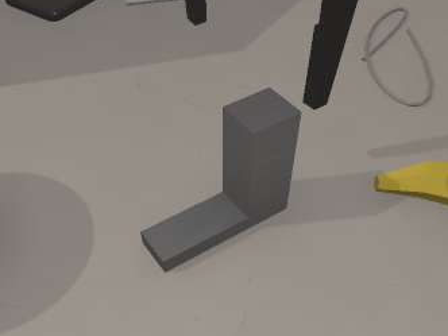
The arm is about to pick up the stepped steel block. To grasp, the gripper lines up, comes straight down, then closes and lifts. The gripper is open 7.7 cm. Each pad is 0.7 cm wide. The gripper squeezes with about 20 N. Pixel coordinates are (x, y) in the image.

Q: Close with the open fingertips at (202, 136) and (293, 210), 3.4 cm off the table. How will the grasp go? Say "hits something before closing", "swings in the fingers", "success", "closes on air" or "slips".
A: success
